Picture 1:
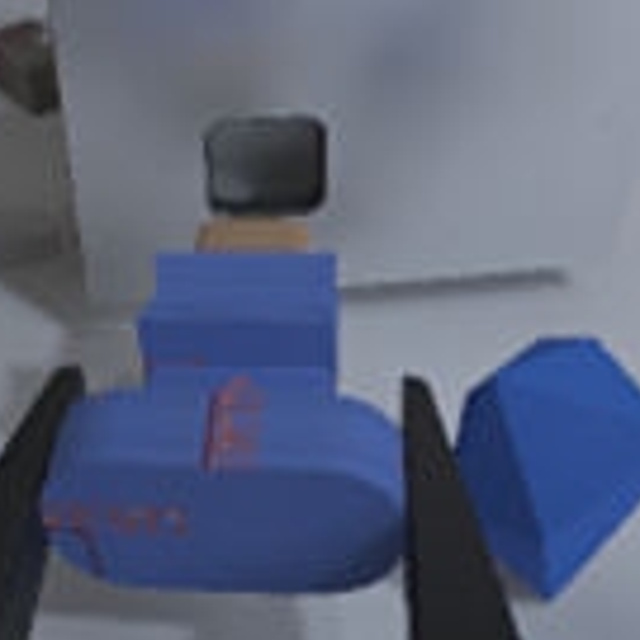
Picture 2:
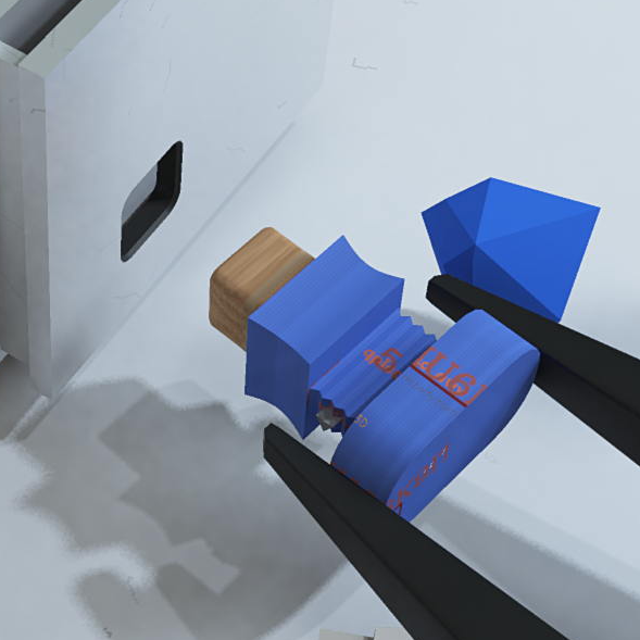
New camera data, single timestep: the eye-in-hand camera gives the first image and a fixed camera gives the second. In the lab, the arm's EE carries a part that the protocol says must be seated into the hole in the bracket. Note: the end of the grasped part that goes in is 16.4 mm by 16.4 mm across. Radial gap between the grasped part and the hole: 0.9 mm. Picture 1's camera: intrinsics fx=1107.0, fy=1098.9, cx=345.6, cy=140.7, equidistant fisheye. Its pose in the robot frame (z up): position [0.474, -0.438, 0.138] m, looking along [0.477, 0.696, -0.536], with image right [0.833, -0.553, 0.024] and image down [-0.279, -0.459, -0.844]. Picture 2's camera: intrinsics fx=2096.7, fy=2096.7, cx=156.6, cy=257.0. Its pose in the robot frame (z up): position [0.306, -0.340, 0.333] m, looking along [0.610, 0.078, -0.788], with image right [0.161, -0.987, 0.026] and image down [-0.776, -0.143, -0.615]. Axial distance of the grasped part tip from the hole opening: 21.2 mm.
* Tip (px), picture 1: [257, 261]
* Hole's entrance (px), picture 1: [266, 169]
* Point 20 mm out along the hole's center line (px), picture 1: [279, 244]
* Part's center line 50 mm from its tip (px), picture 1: [222, 526]
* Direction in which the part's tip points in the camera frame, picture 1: [0.02, -0.52, 0.85]
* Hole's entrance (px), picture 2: [151, 201]
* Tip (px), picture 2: [238, 274]
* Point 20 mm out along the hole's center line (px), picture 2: [244, 251]
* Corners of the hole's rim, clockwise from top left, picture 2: [181, 138], [177, 202], [122, 264], [124, 201]
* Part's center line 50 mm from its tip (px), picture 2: [456, 437]
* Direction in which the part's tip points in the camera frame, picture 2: [-0.72, -0.55, 0.42]
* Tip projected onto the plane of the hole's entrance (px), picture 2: [140, 221]
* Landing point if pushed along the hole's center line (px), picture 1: [245, 181]
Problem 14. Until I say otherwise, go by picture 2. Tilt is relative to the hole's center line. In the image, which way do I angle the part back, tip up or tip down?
Tip down
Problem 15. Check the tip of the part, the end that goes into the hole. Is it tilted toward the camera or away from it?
Away from it
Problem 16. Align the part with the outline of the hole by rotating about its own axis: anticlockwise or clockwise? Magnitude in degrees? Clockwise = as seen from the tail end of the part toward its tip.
Clockwise, 2°
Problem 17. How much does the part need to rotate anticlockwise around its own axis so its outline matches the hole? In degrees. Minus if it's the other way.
-2
